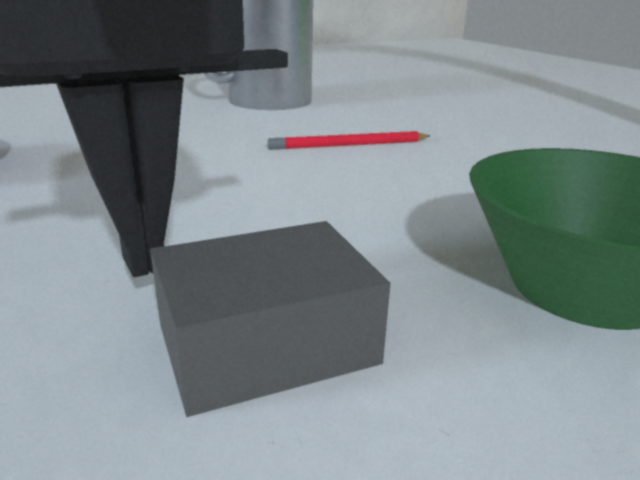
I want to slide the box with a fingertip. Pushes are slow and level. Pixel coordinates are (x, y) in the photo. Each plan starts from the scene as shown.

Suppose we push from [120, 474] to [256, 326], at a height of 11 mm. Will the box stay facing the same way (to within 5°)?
No

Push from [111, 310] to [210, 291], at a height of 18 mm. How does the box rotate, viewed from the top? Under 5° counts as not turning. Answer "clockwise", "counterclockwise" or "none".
clockwise

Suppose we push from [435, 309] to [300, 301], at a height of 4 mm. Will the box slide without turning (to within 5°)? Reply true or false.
false

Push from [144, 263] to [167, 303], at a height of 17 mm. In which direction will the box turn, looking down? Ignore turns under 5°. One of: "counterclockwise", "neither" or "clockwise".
counterclockwise

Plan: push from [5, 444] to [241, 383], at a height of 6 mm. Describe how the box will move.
It slides, and turns counterclockwise by about 20° (seen from above).

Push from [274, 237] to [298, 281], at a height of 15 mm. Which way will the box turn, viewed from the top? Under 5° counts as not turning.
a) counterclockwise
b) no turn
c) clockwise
c

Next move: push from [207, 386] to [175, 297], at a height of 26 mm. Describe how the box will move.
It slides, and turns clockwise by about 40° (seen from above).

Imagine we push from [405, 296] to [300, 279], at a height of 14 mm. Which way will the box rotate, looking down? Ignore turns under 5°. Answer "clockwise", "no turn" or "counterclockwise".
counterclockwise

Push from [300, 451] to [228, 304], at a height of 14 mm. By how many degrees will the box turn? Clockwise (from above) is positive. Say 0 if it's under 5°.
26
